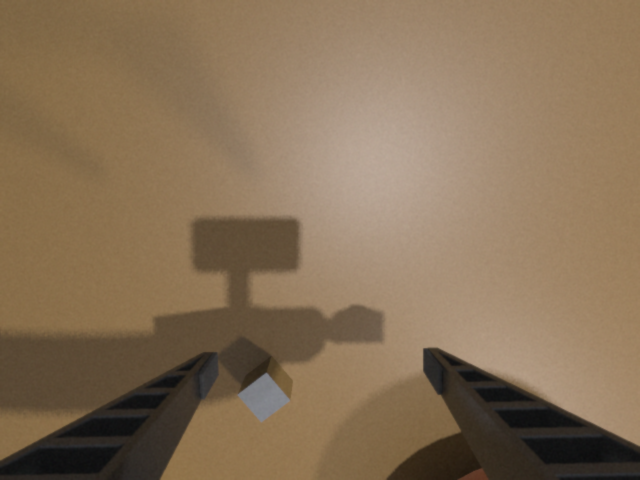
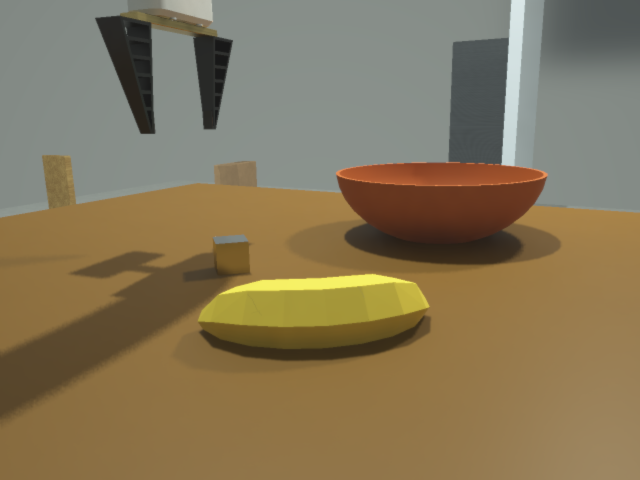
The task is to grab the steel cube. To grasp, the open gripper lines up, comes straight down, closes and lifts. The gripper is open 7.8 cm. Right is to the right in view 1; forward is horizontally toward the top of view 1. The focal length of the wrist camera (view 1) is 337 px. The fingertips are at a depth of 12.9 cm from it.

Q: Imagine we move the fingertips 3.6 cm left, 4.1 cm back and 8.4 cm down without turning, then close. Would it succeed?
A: No.

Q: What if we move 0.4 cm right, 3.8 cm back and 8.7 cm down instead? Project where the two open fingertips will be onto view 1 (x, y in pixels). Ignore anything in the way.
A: (265, 355) and (385, 352)

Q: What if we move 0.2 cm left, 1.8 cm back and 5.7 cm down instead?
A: (246, 345) and (386, 342)

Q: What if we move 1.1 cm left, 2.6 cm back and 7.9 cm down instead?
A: (239, 342) and (364, 340)

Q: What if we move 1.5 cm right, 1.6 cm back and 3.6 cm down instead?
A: (271, 359) and (429, 356)
